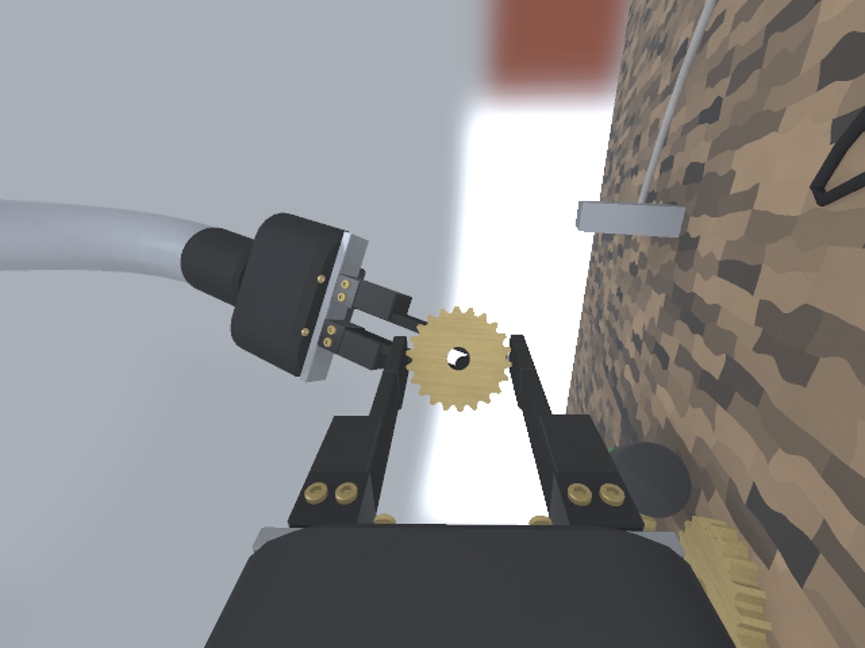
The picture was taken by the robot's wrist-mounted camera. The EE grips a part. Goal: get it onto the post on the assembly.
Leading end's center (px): (458, 358)
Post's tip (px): (463, 366)
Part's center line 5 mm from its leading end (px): (458, 358)
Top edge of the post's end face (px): (462, 359)
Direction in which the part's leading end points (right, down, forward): [0.06, 0.09, 0.99]
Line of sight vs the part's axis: 0°
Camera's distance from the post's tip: 20.3 cm
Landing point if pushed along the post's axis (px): (463, 357)

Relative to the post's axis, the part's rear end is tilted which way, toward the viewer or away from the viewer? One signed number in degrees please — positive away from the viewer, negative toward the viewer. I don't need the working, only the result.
-18
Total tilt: 18°
